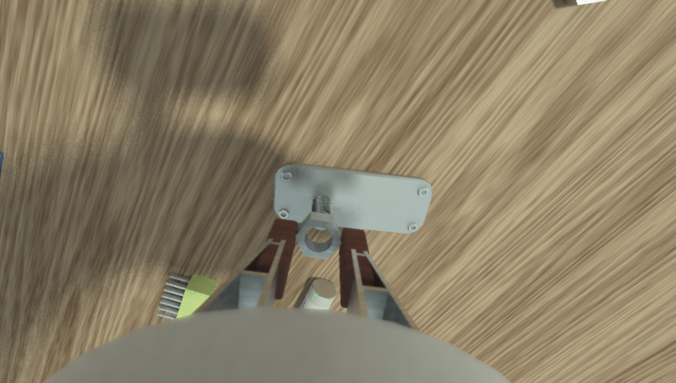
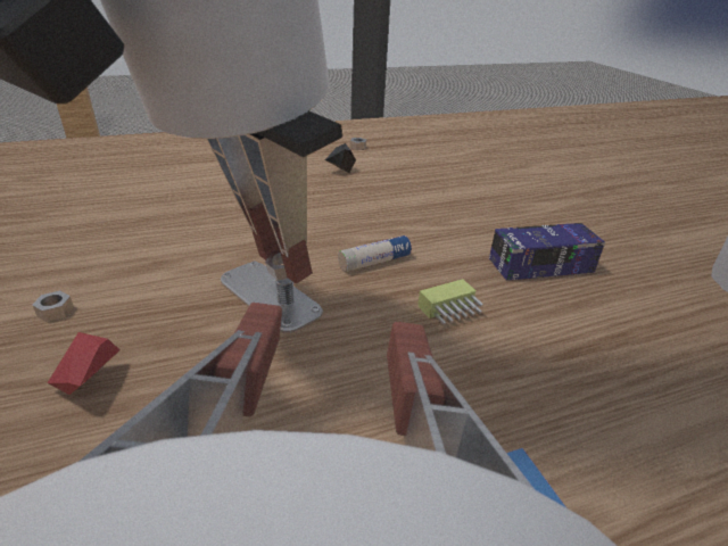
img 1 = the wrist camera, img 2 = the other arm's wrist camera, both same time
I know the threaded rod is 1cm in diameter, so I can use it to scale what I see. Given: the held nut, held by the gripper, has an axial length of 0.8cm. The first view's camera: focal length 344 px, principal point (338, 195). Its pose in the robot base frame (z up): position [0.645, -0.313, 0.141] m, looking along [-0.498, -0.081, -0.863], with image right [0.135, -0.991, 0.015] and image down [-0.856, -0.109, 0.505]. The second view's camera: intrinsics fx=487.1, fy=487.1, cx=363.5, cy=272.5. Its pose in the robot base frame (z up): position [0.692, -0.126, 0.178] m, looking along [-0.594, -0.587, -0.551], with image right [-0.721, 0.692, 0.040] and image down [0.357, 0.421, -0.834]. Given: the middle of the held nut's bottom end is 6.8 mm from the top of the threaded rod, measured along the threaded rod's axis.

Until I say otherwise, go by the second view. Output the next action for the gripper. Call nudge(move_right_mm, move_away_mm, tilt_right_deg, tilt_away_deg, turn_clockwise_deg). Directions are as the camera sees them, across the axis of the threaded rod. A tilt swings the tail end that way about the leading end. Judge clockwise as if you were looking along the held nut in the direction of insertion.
nudge(-0.4, 0.6, 9, 8, 0)
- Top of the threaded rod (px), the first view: (321, 221)
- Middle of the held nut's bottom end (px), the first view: (319, 230)
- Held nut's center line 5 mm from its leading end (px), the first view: (318, 236)
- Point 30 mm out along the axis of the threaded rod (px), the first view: (319, 269)
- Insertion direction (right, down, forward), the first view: [-0.02, -0.50, 0.86]
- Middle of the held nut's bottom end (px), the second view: (284, 270)
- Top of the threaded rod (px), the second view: (284, 279)
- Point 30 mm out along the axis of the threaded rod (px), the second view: (281, 233)
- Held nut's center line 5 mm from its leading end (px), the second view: (282, 263)
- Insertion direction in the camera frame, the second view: [-0.04, 0.83, 0.55]
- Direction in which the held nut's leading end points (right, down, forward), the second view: [0.09, 0.73, 0.68]
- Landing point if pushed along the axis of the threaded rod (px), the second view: (285, 279)
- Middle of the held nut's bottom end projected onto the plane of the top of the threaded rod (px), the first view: (319, 221)
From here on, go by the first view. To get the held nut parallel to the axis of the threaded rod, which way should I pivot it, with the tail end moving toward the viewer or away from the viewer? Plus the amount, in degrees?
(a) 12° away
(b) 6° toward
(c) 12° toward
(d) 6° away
a
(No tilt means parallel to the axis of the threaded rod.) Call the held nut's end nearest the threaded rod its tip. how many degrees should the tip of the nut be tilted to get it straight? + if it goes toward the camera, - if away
+12°
